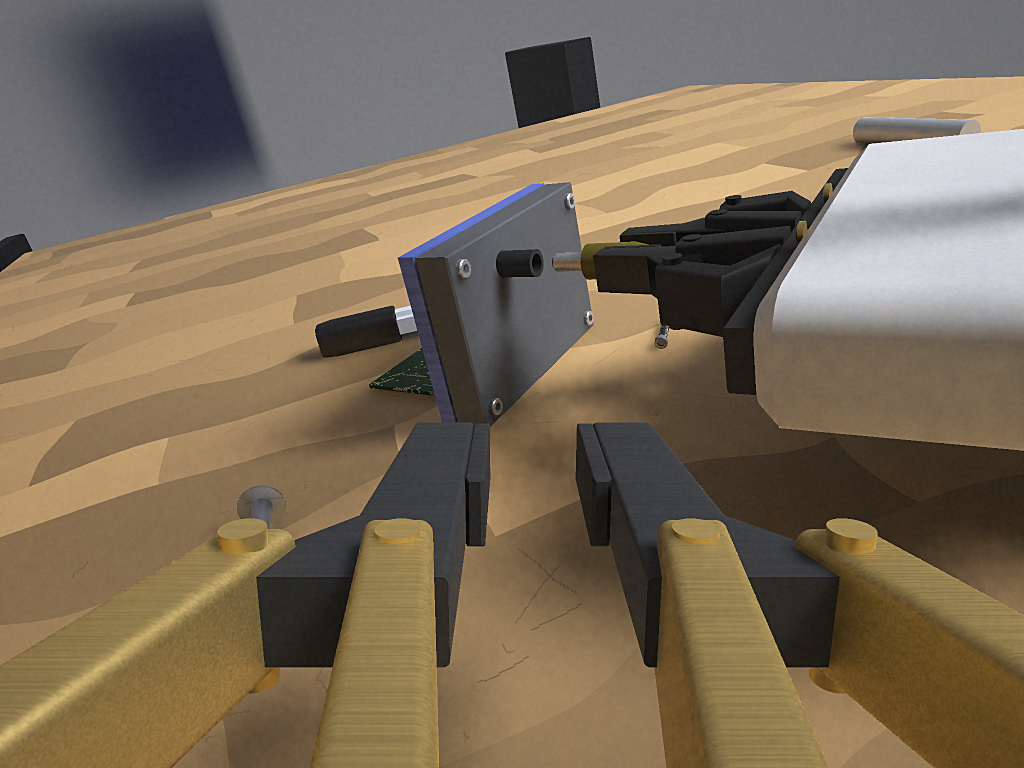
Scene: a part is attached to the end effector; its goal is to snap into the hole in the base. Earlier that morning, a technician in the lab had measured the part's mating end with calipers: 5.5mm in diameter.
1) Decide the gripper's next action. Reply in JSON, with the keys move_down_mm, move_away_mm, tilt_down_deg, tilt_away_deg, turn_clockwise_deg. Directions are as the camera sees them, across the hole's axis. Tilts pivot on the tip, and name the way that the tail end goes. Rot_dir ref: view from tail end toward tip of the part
{"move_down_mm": 0.0, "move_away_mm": 0.0, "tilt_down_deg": 0, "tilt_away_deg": 0, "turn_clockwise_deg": 0}
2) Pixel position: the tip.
(555, 262)
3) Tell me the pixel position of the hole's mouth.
(536, 263)
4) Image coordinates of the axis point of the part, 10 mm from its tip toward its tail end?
(585, 261)
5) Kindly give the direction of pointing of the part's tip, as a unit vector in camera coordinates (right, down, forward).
[-0.85, -0.06, 0.52]
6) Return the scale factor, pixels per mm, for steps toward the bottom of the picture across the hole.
3.4
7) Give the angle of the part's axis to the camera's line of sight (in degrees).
62 deg
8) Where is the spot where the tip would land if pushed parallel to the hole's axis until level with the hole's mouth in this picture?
(536, 263)
